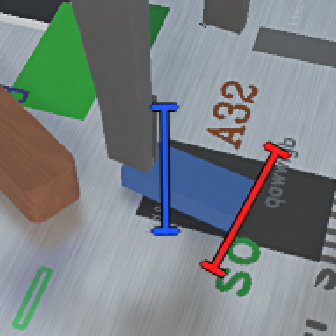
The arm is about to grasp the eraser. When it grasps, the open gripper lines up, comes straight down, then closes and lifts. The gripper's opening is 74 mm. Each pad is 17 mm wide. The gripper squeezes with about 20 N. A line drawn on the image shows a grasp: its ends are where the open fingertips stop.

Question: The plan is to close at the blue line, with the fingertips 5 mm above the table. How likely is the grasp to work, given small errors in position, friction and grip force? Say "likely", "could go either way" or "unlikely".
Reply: likely
